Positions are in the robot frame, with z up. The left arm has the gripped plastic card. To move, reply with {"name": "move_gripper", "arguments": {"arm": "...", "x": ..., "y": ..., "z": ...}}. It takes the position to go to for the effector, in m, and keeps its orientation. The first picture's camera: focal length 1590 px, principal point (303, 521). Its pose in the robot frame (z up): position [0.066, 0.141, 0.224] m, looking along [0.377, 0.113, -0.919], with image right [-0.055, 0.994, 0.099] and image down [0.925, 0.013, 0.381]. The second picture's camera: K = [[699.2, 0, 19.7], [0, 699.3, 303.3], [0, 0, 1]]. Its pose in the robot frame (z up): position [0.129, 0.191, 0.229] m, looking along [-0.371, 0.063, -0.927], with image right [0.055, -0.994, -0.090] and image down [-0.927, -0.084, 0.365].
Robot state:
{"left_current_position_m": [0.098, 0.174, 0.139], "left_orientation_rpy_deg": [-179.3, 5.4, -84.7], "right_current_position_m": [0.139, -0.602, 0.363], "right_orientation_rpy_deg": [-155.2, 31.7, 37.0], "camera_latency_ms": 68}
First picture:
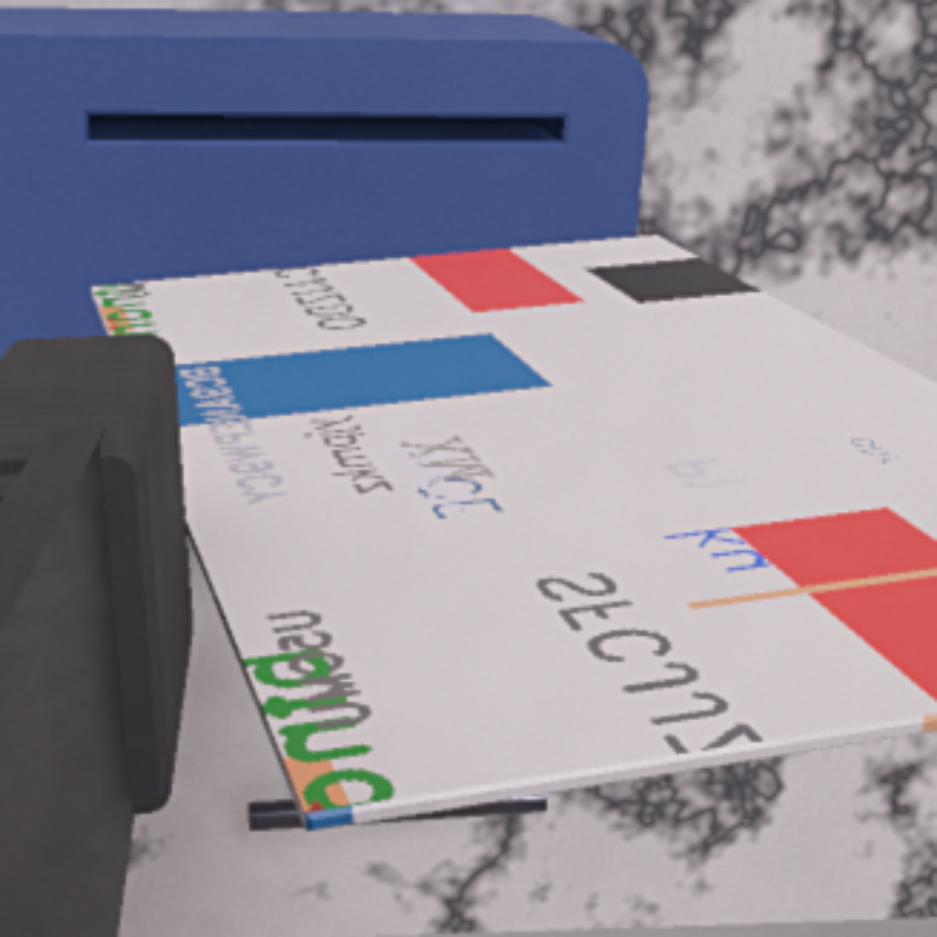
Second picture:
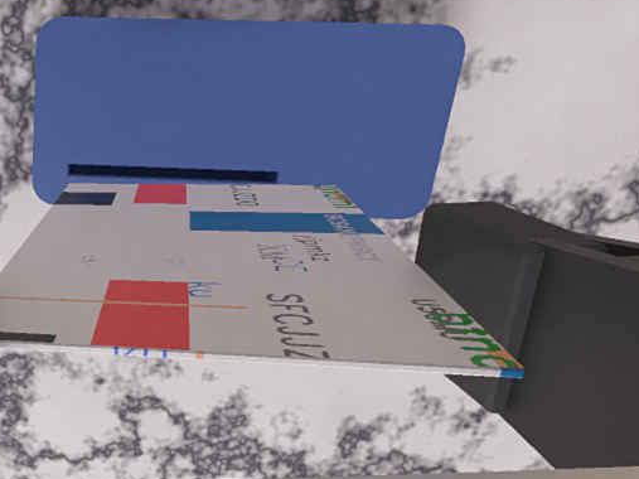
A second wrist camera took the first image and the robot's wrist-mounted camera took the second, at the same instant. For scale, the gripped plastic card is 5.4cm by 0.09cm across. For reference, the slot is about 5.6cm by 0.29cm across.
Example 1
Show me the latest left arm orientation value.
[-179.3, 5.4, -84.7]

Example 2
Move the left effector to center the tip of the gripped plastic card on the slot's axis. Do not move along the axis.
{"name": "move_gripper", "arguments": {"arm": "left", "x": 0.092, "y": 0.174, "z": 0.139}}

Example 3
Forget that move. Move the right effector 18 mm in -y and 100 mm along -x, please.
{"name": "move_gripper", "arguments": {"arm": "right", "x": 0.039, "y": -0.620, "z": 0.363}}
